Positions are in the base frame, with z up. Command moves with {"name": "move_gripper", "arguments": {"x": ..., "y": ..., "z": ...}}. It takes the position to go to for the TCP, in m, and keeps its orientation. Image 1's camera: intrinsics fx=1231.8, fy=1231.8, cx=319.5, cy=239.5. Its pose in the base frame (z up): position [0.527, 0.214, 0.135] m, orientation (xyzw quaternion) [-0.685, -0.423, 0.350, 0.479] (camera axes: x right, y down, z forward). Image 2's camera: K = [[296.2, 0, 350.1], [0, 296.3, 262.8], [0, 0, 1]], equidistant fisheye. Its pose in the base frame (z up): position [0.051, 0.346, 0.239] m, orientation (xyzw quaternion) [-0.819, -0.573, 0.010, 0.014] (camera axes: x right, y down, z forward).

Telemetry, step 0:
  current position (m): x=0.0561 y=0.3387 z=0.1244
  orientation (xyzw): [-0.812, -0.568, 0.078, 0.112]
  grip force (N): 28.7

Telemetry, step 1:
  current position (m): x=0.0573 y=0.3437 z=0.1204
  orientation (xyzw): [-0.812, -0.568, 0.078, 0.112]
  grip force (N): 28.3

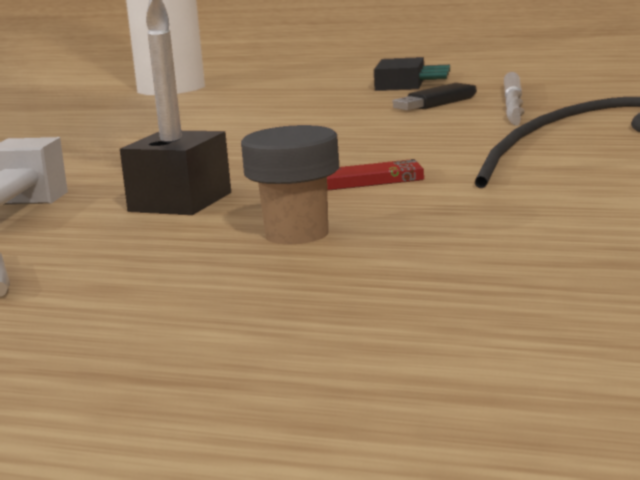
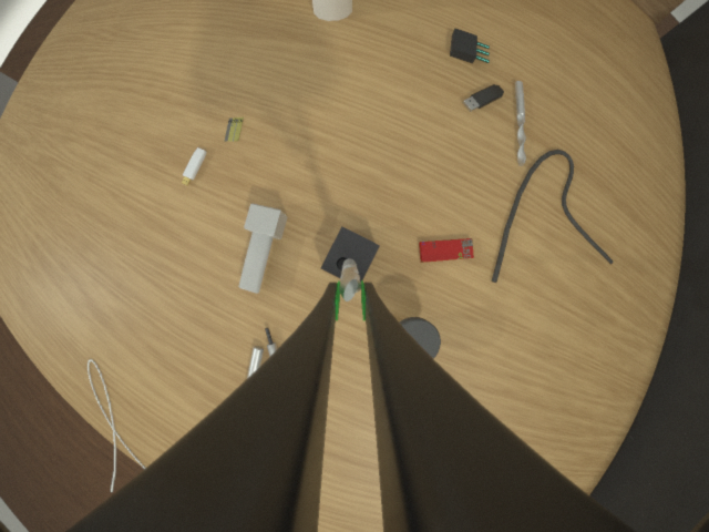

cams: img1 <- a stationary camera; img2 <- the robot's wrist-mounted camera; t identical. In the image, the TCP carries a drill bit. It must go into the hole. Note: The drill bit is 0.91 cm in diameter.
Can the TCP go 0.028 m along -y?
{"name": "move_gripper", "arguments": {"x": 0.0573, "y": 0.3157, "z": 0.1204}}
